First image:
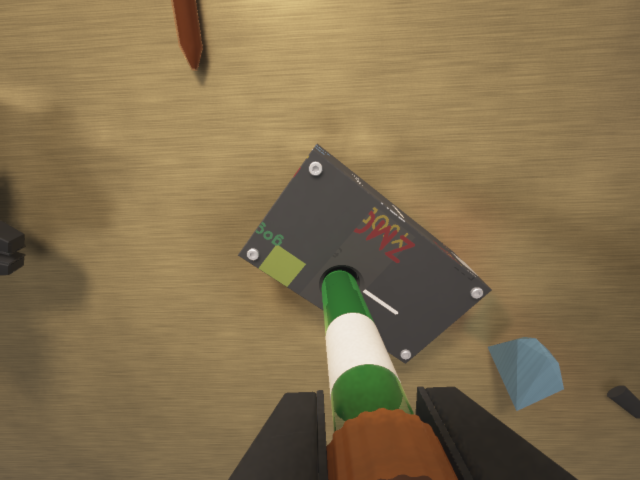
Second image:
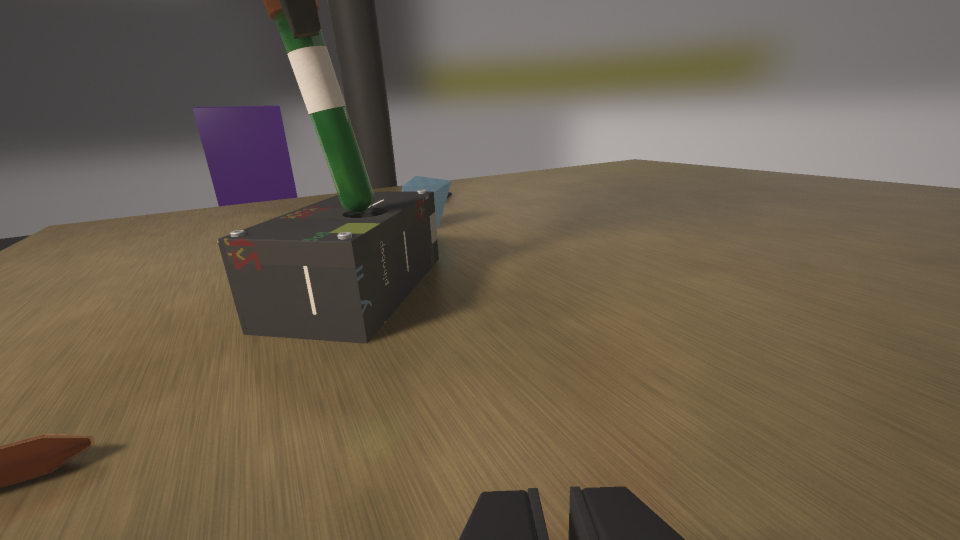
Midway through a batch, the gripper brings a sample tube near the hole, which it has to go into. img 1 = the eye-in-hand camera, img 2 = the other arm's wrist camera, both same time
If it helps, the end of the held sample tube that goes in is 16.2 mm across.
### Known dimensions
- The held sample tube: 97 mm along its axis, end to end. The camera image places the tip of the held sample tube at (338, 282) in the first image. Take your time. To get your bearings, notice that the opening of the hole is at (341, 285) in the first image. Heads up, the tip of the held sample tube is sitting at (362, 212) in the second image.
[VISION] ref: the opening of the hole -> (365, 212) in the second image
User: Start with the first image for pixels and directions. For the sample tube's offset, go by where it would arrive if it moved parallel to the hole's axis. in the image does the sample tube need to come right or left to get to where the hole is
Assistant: right
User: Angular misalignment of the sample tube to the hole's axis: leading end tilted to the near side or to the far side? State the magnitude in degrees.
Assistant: 9.7 deg to the far side
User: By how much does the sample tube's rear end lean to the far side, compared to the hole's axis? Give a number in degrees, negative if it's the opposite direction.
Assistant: -9.7
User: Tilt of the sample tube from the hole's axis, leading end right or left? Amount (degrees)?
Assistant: 4.0 deg left
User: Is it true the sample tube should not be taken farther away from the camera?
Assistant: No
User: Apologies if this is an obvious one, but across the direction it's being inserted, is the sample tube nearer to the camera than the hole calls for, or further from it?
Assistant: nearer
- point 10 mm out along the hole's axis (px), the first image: (342, 296)
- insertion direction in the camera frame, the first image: [0.03, -0.37, 0.93]
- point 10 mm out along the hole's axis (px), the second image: (362, 192)
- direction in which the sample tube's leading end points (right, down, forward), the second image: [0.22, 0.90, 0.37]
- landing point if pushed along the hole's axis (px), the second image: (362, 213)
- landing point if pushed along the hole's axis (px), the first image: (338, 281)
